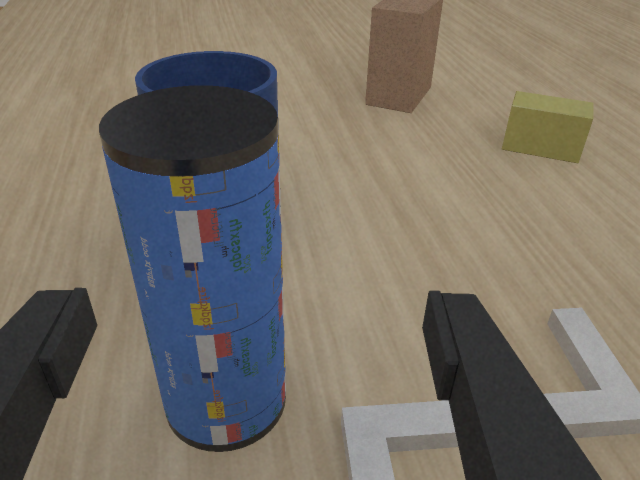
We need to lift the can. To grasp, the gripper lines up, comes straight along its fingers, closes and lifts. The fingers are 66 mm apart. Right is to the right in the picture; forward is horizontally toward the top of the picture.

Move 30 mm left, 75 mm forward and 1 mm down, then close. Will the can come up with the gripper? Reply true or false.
true

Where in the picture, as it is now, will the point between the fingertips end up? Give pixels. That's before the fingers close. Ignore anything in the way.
(182, 138)

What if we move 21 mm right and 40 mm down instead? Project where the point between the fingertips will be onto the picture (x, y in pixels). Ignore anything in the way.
(354, 430)

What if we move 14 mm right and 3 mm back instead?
(330, 317)

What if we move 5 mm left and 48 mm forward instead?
(257, 182)

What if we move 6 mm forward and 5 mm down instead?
(263, 303)

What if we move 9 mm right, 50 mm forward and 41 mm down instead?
(307, 292)

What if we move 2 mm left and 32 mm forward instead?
(260, 217)

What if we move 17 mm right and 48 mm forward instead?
(338, 183)
